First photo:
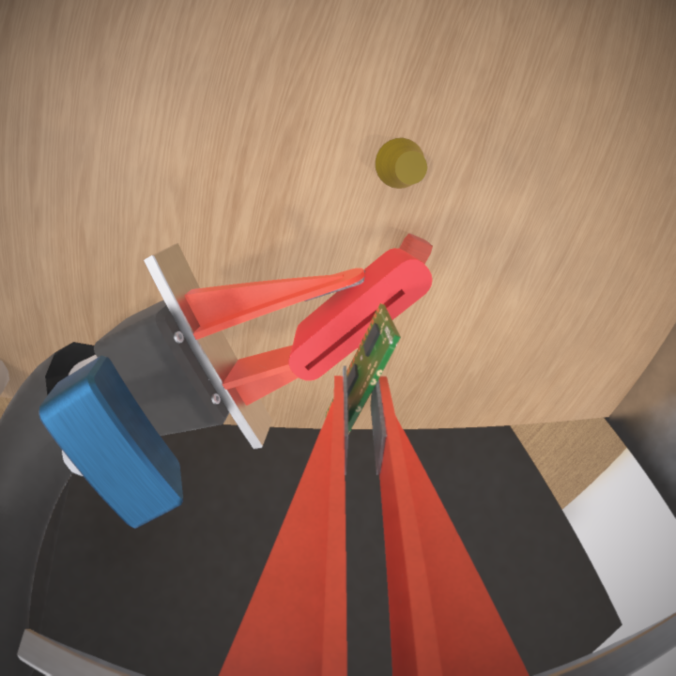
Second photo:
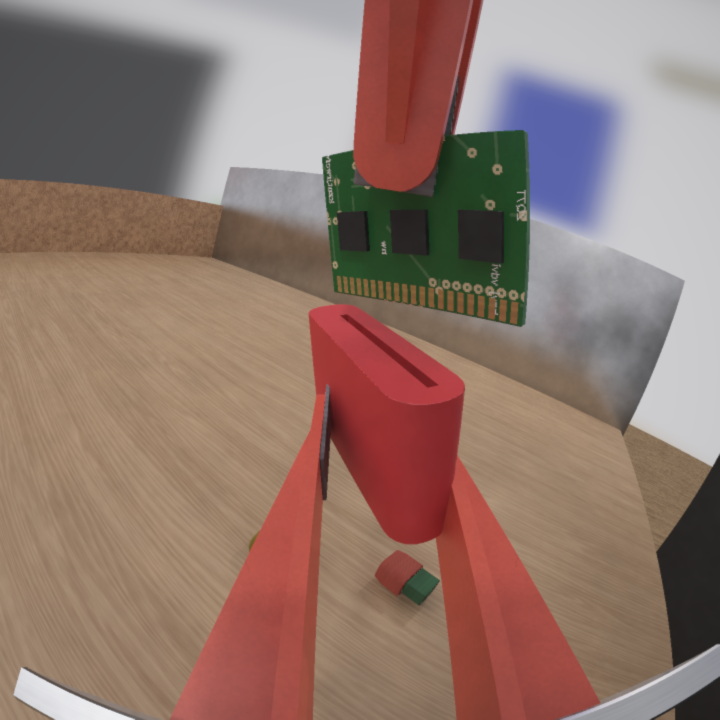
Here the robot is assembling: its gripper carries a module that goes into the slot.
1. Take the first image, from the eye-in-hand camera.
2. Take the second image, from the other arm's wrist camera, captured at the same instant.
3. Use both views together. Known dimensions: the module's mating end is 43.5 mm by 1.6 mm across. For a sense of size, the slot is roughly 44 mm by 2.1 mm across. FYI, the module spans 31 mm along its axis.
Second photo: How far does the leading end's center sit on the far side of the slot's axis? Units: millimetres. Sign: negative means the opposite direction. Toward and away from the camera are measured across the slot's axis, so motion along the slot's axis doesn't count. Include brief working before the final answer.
The second photo: leading end at (415, 304), slot at (377, 341)
The first photo: leading end at (353, 362), slot at (353, 331)
Let g be the gap along the axis, d the offset away from the second photo's camera, and s the offset to the right in the second photo
s ≈ 7.5 mm
In the second photo it looks 6.9 mm out along the axis: 0.94 g + 0.35 d - 0.02 s = 6.9
In the first photo it looks -1.9 mm across the axis (right is positive): 1.0 d + 0.06 s = -1.9
Solving: g = 8.4 mm, d = -2.3 mm
Answer: -2.3
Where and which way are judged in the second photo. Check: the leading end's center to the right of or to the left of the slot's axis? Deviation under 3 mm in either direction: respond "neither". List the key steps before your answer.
Leading end at (415, 304), slot at (377, 341)
Gap along the axis ≈ 8.4 mm
Pushed straight in, it lands at (414, 345)
Its miss has a component of 37.0 px right
Scale that way ≈ 4.96 px/mm
Offset = 37.0 / 4.96 = 7.5 mm
Answer: right
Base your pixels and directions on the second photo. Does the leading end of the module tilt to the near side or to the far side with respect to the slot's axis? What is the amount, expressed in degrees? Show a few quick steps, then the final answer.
If it were straight, the module would be seen about 75° from end-on
It's seen about 74° from end-on
Its back end leans 75 - 74 = 1° to the near side, so its leading end points to the far side
Answer: far side, 1°
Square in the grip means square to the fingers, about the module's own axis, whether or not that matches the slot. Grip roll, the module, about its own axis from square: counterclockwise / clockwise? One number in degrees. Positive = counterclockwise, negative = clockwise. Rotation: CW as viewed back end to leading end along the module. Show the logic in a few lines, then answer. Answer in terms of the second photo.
Across its leading end, its midline runs from (337, 291) to (521, 326)
Square in the fingers, that would run from (314, 301) to (528, 311)
So it's rolled about 23° clockwise
Answer: -23
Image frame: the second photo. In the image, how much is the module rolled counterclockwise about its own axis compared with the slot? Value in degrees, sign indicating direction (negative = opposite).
26
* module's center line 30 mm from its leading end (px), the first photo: (358, 409)
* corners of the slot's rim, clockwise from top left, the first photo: (304, 367), (401, 288), (405, 293), (308, 370)
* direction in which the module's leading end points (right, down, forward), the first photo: [0.00, -0.36, 0.93]
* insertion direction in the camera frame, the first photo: [-0.02, -0.39, 0.92]
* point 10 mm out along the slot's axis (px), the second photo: (376, 294)
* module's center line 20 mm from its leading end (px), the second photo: (410, 198)
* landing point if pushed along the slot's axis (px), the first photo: (351, 352)
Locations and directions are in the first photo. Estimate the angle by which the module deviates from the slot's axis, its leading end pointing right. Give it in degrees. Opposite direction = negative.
1
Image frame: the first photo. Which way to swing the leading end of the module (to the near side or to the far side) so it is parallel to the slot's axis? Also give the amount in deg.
near side, 2°
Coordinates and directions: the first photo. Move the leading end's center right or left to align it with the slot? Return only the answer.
right
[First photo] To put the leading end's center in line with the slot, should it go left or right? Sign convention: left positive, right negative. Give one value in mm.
-1.8
